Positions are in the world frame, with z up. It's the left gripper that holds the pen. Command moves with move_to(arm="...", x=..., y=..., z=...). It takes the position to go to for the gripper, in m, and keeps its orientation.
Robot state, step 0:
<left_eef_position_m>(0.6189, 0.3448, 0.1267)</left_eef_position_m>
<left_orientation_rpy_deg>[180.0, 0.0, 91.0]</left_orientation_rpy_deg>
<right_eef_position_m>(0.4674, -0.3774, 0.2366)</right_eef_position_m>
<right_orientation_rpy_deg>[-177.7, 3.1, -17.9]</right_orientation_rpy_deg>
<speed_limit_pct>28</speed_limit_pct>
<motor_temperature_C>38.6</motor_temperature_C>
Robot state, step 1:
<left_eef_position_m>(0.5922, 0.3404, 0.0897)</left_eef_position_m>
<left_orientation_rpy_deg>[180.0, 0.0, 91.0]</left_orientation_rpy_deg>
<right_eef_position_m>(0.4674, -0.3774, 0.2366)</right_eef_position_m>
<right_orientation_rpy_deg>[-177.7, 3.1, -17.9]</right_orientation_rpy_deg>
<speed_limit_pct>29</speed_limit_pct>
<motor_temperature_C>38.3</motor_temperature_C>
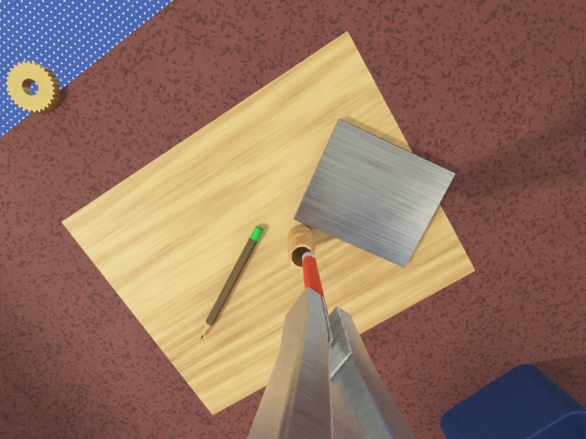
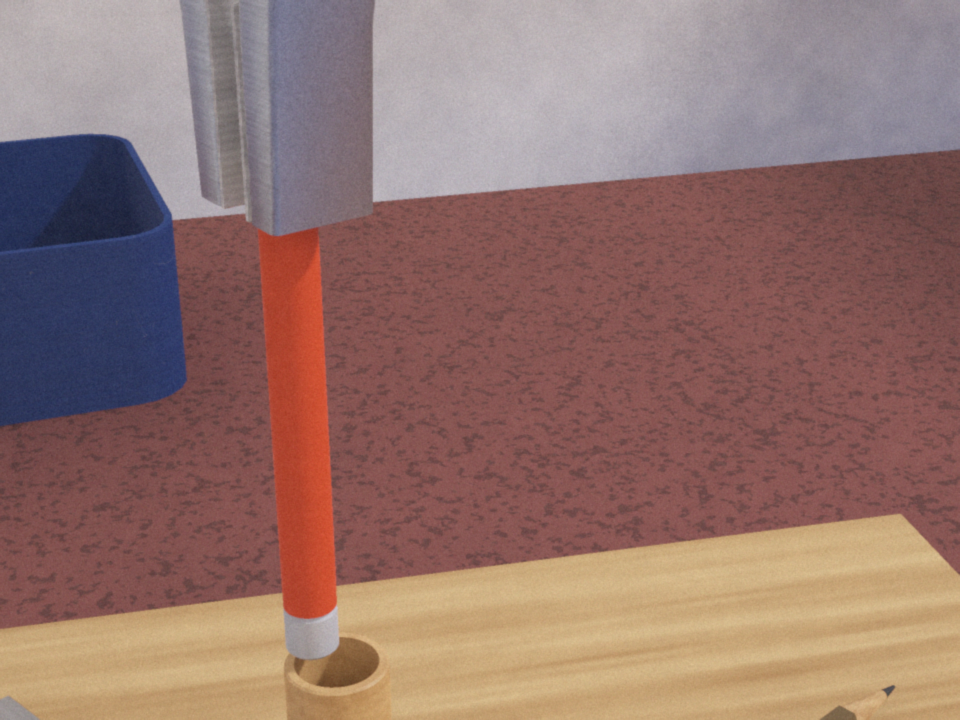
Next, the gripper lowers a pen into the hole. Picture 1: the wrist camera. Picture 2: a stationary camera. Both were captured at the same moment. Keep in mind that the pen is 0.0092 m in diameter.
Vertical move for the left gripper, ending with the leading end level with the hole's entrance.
move_to(arm="left", x=0.5922, y=0.3404, z=0.0879)
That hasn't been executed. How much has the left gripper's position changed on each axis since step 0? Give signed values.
(-0.0267, -0.0044, -0.0370)
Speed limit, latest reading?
29%
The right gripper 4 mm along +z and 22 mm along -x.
move_to(arm="right", x=0.4454, y=-0.3774, z=0.2406)
